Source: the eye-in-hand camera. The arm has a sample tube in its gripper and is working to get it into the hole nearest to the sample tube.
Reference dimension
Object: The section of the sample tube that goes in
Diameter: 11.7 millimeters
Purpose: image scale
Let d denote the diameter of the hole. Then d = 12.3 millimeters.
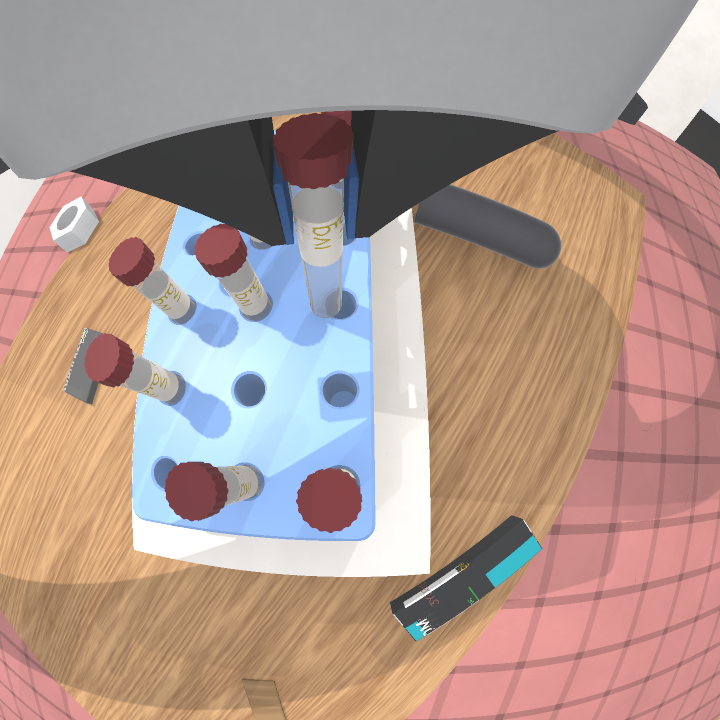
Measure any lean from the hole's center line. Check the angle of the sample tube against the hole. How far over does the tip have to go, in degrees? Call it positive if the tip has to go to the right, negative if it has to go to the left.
+3°
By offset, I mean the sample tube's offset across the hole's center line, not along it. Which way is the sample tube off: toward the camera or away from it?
Toward the camera, 1 mm.
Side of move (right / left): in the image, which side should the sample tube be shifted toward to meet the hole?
Right
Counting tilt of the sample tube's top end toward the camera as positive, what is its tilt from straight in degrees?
2°
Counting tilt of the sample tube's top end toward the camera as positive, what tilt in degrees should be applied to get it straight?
-2°
